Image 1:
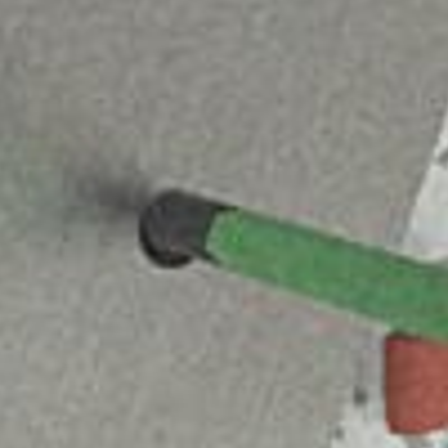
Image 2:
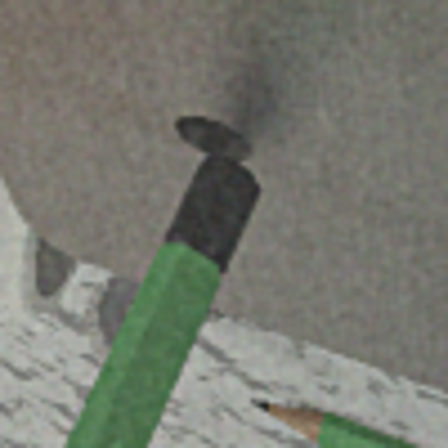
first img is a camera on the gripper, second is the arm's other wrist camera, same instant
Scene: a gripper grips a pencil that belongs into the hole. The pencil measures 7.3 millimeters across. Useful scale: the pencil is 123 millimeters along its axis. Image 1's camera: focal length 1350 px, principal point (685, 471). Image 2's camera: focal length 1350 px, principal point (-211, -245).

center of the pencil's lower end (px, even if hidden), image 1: (167, 217)
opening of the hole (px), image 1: (172, 233)
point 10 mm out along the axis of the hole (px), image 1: (221, 245)
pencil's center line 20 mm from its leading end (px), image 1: (277, 252)
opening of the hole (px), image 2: (213, 139)
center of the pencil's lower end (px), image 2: (233, 171)
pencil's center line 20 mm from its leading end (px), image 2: (162, 324)
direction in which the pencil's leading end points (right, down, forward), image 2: [0.55, -0.66, 0.52]
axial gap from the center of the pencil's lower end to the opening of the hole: 3 mm
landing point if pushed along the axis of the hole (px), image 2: (240, 152)
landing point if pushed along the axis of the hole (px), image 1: (155, 214)
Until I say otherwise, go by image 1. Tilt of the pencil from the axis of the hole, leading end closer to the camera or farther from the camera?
closer
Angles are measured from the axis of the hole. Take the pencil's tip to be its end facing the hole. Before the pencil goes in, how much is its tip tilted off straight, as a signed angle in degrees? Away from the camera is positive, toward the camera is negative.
-3°
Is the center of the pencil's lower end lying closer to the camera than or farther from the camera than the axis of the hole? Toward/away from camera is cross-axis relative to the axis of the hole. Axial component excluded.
closer
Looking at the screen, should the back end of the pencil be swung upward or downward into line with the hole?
upward
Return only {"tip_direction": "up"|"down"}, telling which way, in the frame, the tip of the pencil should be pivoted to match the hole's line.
{"tip_direction": "down"}
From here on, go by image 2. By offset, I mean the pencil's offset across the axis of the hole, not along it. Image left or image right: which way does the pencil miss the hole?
Image right
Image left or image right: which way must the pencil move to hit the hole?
Image left
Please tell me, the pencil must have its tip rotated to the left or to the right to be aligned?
To the left.
